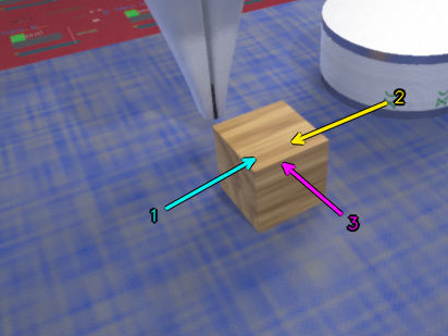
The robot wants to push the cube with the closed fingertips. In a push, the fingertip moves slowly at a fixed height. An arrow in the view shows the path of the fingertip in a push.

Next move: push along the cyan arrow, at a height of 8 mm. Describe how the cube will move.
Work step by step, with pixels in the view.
The push goes from (166, 208) to (253, 159).
In the view, it goes mostly right.
The center of mass is at (271, 164). Projected to the push's height, it's at (271, 179).
The push's line passes above the center of mass.
Pushing right, above the center of mass, turns it clockwise.
Answer: It slides, and turns clockwise by about 45° (seen from above).
